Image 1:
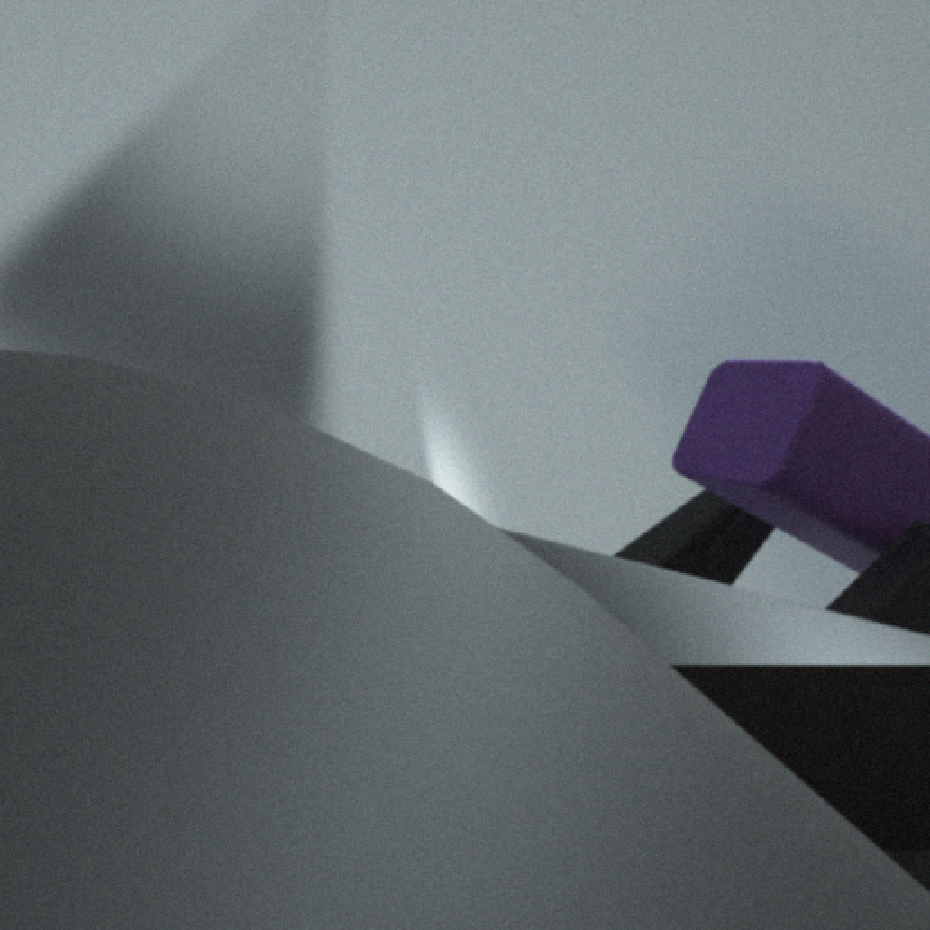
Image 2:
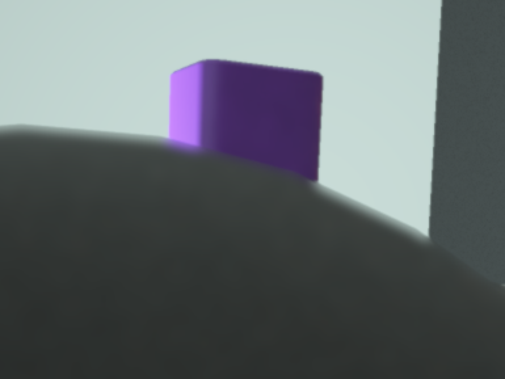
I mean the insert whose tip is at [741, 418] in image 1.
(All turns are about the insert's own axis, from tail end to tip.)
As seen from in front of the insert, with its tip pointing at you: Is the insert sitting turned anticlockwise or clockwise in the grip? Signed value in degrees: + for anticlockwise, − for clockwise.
26.9
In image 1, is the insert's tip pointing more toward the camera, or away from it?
toward
